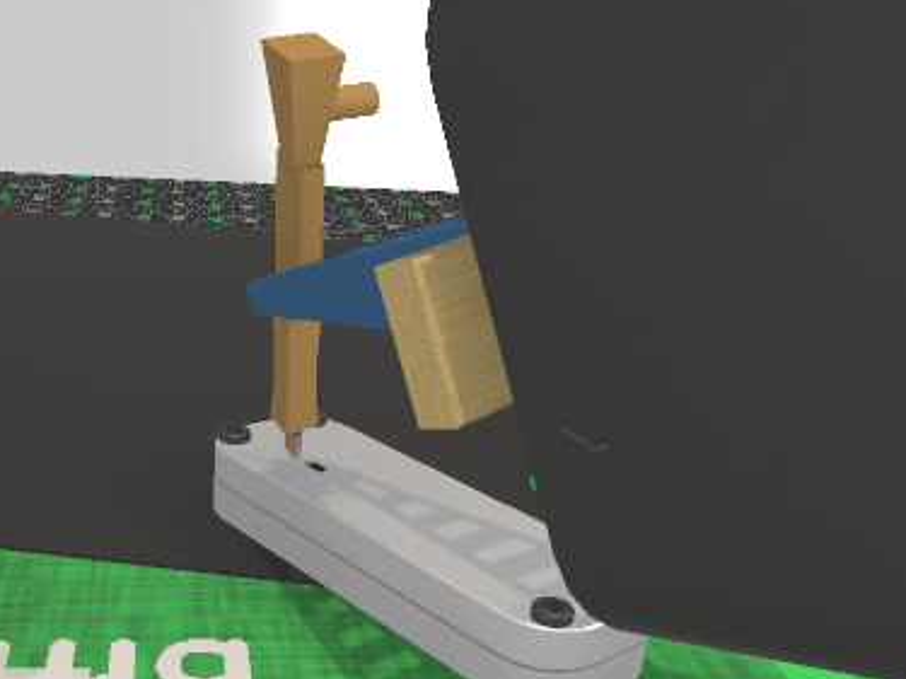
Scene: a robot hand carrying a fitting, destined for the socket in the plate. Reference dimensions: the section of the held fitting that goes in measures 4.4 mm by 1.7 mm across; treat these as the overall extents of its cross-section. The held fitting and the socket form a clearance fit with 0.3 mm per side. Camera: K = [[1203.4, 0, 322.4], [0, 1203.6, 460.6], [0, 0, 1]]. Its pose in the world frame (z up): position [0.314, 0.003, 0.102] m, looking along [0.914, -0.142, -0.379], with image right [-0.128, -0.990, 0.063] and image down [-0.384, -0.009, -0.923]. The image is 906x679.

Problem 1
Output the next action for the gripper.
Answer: Swing the fitting's upper end 15° to the far side, pivoting on its tip. Turn it 12° counterclockwise, as seen from its upper end. Shift the fitting 5 mm right. Then guide it straight in.

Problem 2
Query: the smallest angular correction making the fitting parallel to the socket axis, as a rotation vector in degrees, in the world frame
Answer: [3, 15, 0]

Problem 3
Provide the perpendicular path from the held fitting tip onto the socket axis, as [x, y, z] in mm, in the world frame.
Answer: [-0.8, -4.6, 0.0]
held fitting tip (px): x=293, y=452
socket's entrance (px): x=316, y=466
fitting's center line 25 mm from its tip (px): x=296, y=339
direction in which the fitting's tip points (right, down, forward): [-0.03, 0.79, 0.61]
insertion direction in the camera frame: [-0.06, 0.92, 0.38]
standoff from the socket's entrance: 3 mm
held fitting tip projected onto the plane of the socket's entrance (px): x=292, y=465
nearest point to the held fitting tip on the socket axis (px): x=317, y=454
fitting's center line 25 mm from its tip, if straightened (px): x=300, y=324
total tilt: 15°
